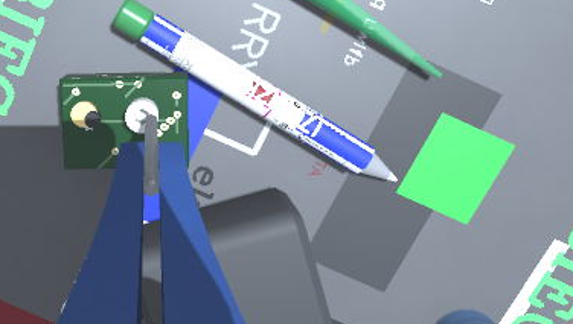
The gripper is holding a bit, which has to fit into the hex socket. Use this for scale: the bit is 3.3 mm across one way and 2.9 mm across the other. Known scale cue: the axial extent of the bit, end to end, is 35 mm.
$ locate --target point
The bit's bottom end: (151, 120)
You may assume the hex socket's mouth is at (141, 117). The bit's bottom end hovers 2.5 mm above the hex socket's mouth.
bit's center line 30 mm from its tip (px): (151, 177)
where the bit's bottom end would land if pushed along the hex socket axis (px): (151, 117)
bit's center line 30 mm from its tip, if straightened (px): (148, 152)
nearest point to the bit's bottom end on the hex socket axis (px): (141, 119)

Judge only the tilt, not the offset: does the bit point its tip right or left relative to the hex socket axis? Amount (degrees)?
left, 1°

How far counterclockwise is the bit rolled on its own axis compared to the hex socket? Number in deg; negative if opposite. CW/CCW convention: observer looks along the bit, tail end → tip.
-1

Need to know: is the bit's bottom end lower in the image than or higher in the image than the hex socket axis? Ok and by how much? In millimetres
lower, 0.2 mm

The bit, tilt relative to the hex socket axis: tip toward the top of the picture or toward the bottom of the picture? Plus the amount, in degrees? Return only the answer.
up, 10°

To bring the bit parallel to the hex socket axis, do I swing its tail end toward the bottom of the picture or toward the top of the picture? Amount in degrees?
up, 10°
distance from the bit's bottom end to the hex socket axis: 2.4 mm
